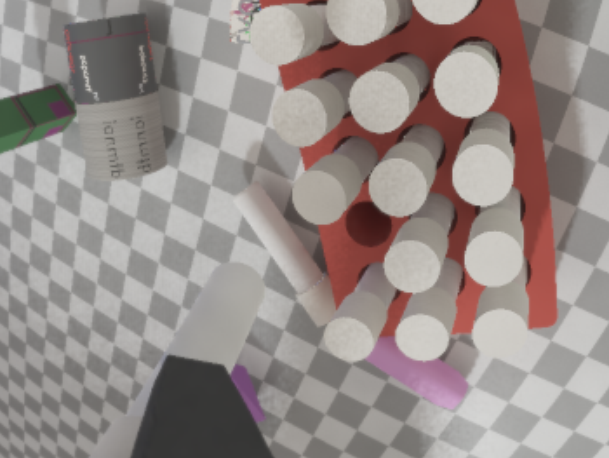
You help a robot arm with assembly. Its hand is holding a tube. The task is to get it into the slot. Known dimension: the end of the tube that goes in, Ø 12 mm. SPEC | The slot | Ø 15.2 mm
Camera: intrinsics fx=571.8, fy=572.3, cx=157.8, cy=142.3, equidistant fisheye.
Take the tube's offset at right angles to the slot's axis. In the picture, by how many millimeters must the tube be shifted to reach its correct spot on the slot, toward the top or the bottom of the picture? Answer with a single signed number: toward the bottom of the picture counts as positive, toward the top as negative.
+12.0 mm
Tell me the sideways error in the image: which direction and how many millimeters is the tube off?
Left, 11.1 mm
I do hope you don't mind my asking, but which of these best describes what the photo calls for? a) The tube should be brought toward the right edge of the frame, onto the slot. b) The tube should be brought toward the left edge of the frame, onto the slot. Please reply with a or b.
a
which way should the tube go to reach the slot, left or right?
right
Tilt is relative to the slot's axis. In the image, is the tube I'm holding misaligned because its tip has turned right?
No
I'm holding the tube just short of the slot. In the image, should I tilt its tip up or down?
Down
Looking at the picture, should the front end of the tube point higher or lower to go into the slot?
lower
